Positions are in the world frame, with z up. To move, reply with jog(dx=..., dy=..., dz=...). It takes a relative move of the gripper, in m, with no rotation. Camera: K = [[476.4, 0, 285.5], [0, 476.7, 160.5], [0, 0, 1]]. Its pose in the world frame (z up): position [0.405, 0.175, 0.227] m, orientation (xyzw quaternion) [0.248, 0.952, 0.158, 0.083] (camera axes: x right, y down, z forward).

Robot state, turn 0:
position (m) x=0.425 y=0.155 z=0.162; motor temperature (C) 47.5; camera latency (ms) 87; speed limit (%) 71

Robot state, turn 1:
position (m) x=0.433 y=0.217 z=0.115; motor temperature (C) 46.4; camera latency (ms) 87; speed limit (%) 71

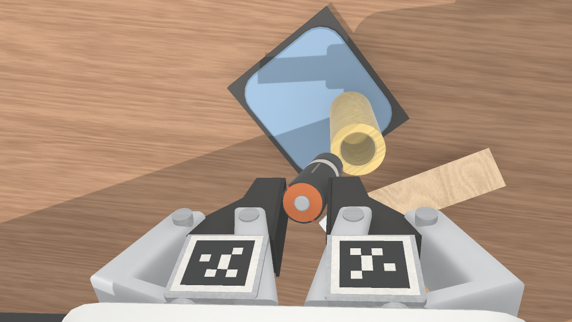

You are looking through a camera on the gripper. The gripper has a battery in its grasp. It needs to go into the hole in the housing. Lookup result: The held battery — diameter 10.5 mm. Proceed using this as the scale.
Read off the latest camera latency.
87 ms

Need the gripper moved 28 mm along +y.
jog(dx=0.000, dy=0.028, dz=0.000)

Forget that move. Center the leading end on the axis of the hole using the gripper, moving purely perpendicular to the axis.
jog(dx=-0.011, dy=0.002, dz=0.000)
